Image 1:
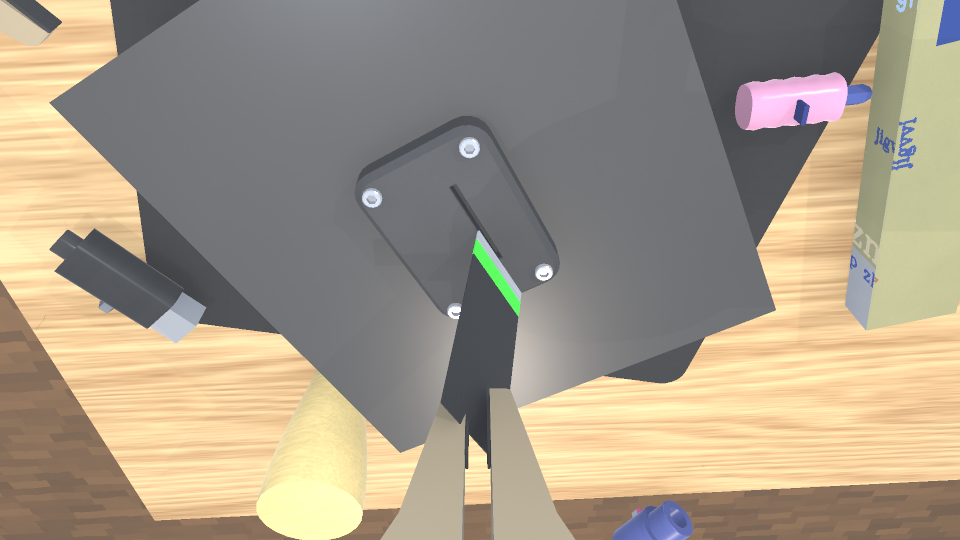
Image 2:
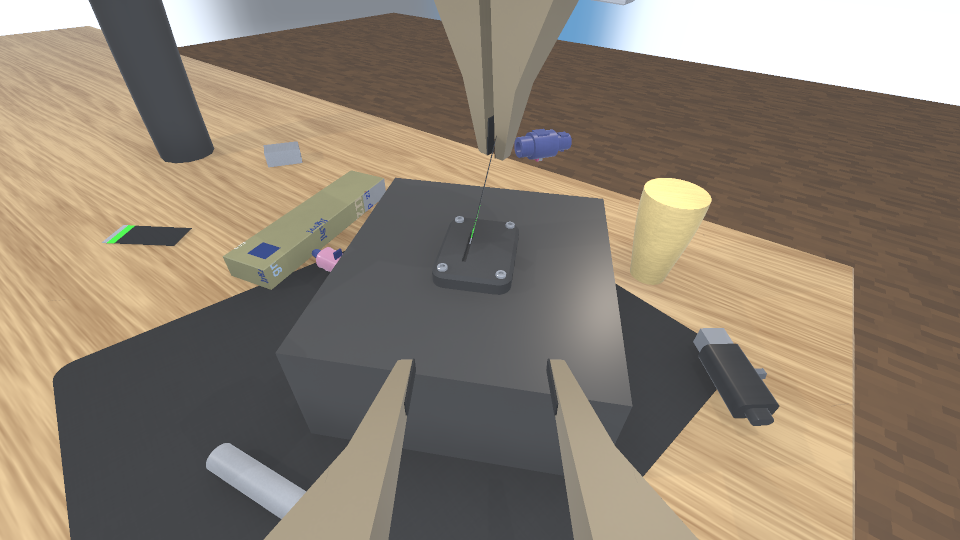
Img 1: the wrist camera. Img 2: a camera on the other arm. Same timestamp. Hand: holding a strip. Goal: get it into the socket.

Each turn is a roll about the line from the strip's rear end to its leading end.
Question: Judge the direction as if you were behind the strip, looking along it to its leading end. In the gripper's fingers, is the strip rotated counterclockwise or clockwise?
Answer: Counterclockwise
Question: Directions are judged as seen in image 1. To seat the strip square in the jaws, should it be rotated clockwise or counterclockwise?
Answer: Clockwise
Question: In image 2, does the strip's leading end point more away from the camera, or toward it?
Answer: Away
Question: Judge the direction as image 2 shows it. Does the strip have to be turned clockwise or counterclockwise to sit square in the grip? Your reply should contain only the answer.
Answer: Clockwise
